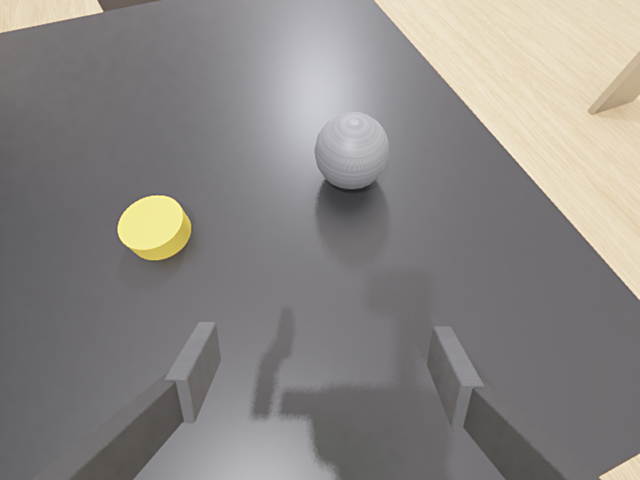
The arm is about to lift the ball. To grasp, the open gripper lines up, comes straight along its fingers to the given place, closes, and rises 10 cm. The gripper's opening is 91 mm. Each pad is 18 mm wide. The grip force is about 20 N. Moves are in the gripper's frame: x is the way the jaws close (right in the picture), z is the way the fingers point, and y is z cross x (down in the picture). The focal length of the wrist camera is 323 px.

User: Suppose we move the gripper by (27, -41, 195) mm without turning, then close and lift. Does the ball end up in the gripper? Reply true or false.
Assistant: true

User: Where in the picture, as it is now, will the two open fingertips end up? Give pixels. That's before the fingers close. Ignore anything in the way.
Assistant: (306, 169) and (403, 170)

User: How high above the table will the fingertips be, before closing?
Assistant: 21 mm

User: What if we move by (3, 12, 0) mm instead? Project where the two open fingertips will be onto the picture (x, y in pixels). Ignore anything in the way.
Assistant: (229, 363) and (433, 367)

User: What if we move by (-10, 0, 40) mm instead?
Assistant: (223, 293) and (389, 296)

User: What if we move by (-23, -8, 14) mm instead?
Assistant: (177, 306) and (372, 310)
